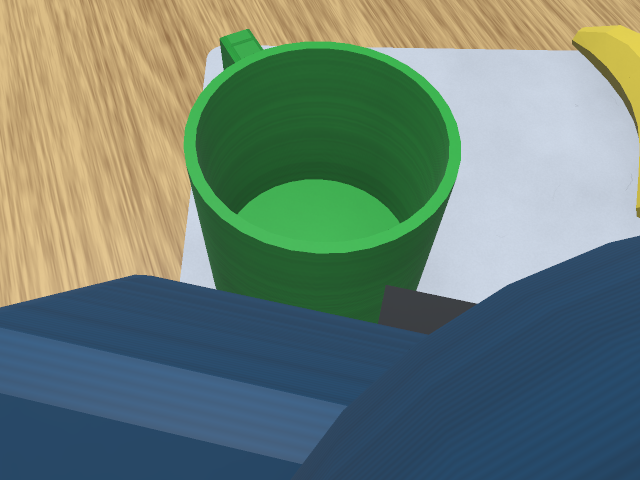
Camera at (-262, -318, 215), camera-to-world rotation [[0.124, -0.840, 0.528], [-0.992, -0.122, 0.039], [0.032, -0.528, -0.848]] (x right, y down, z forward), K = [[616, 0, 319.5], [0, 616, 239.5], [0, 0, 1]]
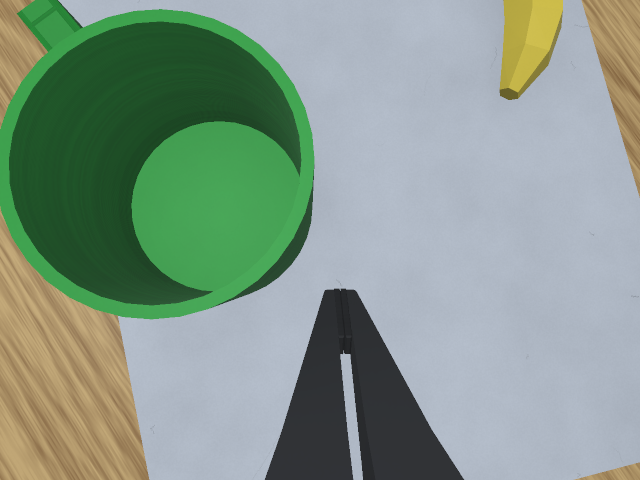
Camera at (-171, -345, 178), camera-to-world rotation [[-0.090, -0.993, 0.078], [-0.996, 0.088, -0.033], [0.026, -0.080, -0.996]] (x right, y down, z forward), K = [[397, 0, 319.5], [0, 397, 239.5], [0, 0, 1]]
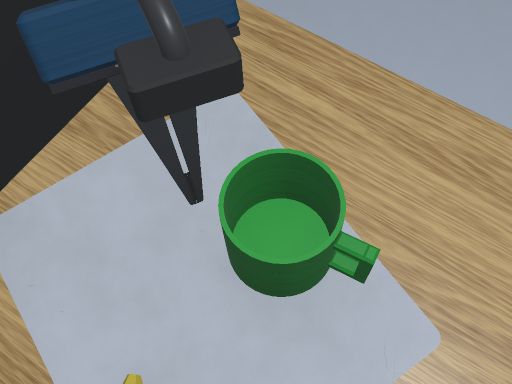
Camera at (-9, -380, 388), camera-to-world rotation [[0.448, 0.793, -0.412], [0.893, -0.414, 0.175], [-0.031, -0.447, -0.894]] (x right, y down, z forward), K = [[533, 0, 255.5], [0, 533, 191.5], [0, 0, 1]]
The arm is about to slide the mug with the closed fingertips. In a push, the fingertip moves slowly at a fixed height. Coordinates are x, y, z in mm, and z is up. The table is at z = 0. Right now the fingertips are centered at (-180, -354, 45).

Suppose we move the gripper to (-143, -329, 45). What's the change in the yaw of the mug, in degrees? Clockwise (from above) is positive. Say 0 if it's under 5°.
-10

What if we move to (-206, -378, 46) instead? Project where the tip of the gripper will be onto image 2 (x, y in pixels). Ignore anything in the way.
(418, 368)

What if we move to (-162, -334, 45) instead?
(275, 248)

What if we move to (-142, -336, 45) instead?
(275, 189)

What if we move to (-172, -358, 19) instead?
(342, 272)

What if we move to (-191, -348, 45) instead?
(325, 330)
